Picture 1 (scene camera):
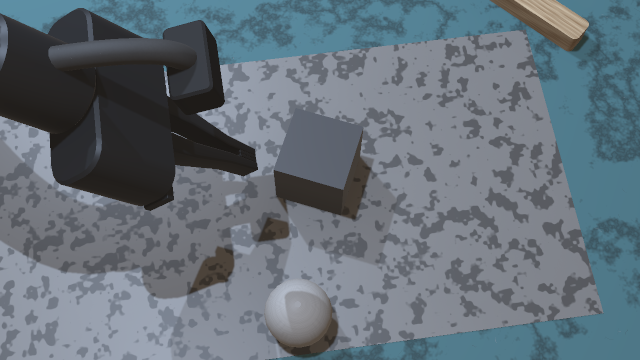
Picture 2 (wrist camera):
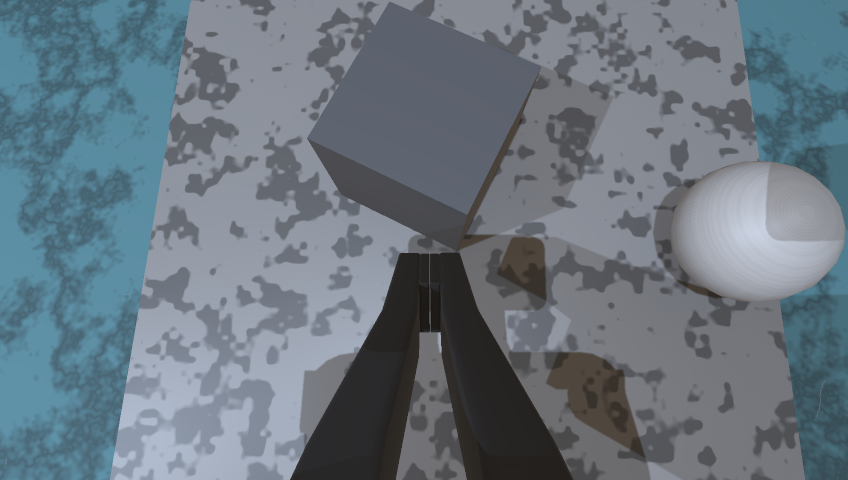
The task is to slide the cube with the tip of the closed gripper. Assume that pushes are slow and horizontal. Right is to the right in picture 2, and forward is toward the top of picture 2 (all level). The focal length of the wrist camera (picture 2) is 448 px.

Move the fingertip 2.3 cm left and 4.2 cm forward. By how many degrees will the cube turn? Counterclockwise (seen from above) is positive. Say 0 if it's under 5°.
-20

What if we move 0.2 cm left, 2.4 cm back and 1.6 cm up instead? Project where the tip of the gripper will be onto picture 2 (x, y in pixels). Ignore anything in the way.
(421, 368)

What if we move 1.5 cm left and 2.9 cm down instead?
(384, 287)
